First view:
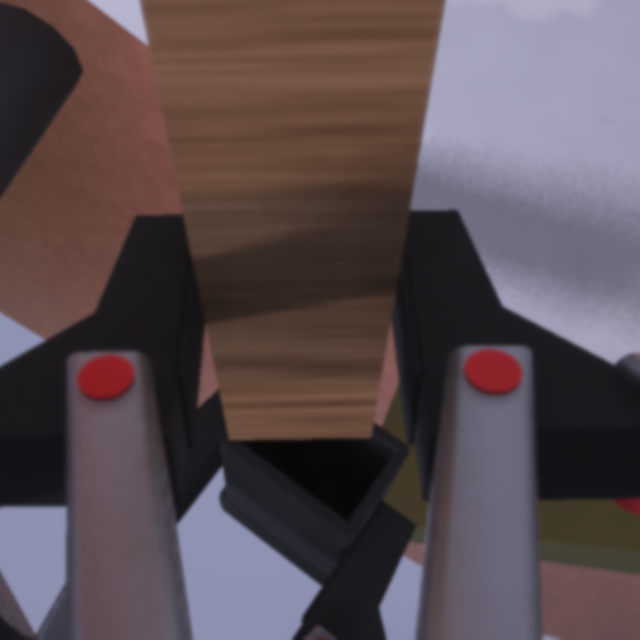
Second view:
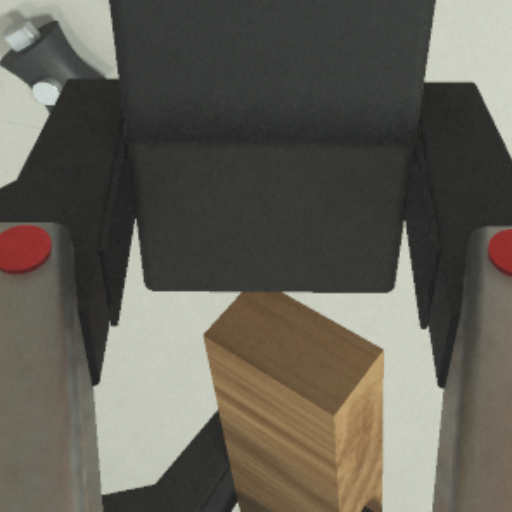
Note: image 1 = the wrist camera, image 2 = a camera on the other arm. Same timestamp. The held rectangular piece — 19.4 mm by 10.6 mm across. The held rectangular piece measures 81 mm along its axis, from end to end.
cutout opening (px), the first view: (314, 443)
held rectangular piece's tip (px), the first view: (299, 402)
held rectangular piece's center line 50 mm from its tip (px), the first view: (296, 193)
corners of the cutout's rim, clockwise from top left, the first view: (282, 371), (395, 451), (348, 520), (232, 435)
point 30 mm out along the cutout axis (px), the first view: (327, 377)
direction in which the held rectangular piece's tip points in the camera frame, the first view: [0.02, 0.54, 0.84]
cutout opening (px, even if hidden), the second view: (270, 229)
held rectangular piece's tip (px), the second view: (291, 342)
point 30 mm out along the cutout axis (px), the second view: (268, 384)
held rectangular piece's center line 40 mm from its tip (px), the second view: (307, 495)
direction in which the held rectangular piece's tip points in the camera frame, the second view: [-0.07, -0.75, -0.66]
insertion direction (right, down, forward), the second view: [0.01, -0.77, -0.64]
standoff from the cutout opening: 18.6 mm
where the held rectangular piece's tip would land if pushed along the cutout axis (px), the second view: (295, 239)
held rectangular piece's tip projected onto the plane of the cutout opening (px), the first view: (294, 440)

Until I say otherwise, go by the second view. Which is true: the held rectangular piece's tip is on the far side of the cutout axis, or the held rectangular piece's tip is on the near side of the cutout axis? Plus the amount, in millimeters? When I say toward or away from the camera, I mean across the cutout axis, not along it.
near side, 1.4 mm

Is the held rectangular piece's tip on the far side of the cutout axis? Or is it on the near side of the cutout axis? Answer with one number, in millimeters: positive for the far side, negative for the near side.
-1.4

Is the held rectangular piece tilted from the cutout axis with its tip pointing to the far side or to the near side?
near side

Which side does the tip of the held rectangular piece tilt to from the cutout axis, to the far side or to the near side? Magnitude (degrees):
near side, 2 degrees

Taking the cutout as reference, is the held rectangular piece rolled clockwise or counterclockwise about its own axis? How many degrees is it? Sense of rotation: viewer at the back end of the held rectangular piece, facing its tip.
counterclockwise, 37 degrees

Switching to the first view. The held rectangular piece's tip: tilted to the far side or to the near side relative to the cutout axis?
near side

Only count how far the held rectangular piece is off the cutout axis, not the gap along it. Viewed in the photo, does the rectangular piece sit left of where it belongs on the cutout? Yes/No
Yes

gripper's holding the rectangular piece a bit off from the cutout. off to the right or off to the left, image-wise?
to the left
